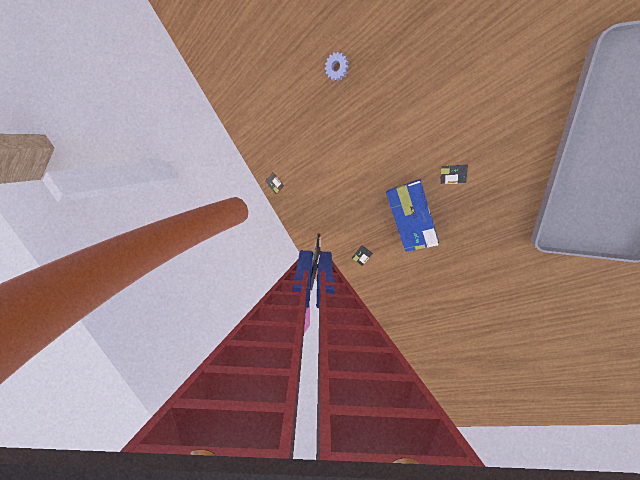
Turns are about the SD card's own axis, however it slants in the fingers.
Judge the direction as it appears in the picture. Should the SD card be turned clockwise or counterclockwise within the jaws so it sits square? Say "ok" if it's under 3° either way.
counterclockwise
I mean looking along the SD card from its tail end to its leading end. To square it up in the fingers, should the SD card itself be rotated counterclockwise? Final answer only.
yes
